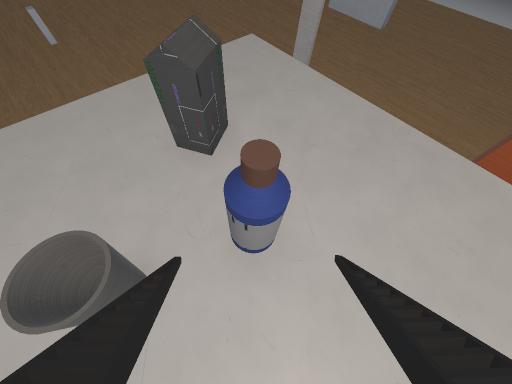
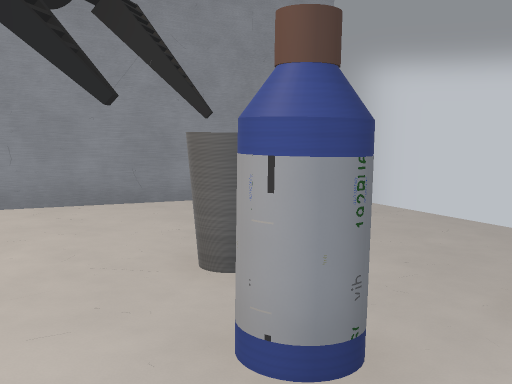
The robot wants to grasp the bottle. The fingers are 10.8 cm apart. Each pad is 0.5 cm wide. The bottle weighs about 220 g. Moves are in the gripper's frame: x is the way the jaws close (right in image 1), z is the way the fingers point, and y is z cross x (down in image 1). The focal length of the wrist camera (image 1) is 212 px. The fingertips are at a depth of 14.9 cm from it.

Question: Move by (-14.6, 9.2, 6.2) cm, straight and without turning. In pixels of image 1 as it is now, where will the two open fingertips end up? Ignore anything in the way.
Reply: (62, 306) and (167, 304)

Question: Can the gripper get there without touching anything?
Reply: No.

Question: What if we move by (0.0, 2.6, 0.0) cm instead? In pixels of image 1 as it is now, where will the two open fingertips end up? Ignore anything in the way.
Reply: (183, 292) and (330, 289)

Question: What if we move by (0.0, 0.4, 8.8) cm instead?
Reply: (205, 218) and (302, 218)

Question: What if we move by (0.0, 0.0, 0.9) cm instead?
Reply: (184, 253) and (330, 252)

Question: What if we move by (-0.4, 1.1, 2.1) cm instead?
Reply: (184, 257) and (317, 256)
